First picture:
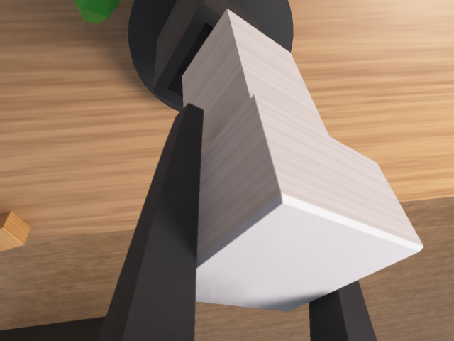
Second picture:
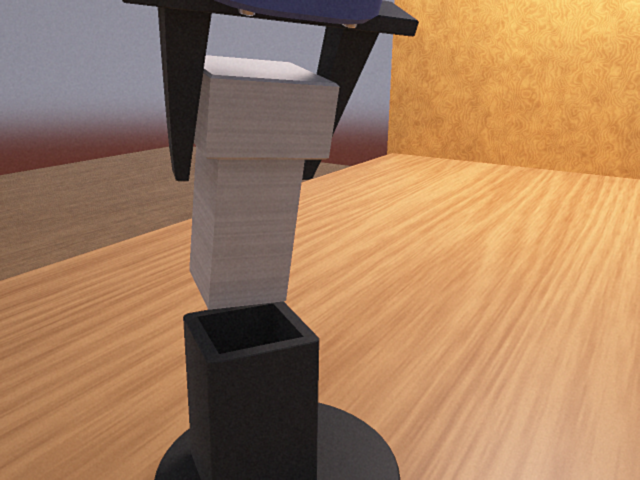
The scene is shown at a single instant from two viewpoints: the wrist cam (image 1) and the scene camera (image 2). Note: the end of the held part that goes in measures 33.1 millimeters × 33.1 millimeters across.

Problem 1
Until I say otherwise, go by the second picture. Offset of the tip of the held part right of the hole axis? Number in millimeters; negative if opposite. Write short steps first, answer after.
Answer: Tip at (236, 285), hole at (248, 326)
Gap along the axis ≈ 13.7 mm
Pushed straight in, it lands at (237, 314)
Its miss has a component of 11.1 px left
Scale that way ≈ 2.37 px/mm
Offset = 11.1 / 2.37 = 4.7 mm
Final answer: -4.7

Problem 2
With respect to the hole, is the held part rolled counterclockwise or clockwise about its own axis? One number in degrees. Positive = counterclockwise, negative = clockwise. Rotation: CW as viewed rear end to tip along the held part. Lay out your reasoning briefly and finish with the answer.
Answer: Across its tip, its midline runs from (198, 289) to (272, 281)
Matched to the hole, that would run from (198, 289) to (272, 281)
So it's rolled about 0°
Final answer: 0

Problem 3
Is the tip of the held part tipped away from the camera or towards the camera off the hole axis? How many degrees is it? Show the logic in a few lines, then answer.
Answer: If it were straight, the held part would be seen about 67° from end-on
It's seen about 61° from end-on
Its rear end leans 67 - 61 = 6° towards the camera, so its tip points away from the camera
Final answer: 6° away

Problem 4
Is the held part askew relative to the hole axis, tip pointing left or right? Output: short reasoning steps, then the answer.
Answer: Tip at (236, 285)
50 mm back along its center line: (246, 174)
If it were straight, that would be at (233, 170)
The difference has a component of 13.3 px right
At about 2.52 px/mm, that's 13.3 / 2.52 = 5.3 mm
Its rear end leans asin(5.3 / 50) = 6° that way, so its tip points left
Final answer: left

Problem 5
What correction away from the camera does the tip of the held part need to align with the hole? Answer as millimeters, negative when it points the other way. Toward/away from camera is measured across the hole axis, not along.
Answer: -11.9
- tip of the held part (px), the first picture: (235, 64)
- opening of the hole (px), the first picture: (217, 76)
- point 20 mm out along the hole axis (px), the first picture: (223, 96)
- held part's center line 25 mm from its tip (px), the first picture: (244, 101)
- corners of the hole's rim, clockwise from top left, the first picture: (205, 22), (268, 64), (226, 119), (167, 88)
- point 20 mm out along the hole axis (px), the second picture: (247, 281)
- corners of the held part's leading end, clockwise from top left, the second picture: (189, 270), (260, 264), (286, 301), (208, 309)
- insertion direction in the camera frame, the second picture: [-0.01, 0.96, 0.29]
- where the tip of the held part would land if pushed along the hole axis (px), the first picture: (231, 52)

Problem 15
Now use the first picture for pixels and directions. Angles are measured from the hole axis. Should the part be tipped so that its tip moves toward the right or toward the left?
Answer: Its tip should move toward the left.

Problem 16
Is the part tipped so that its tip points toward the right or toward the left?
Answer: Its tip points toward the right.
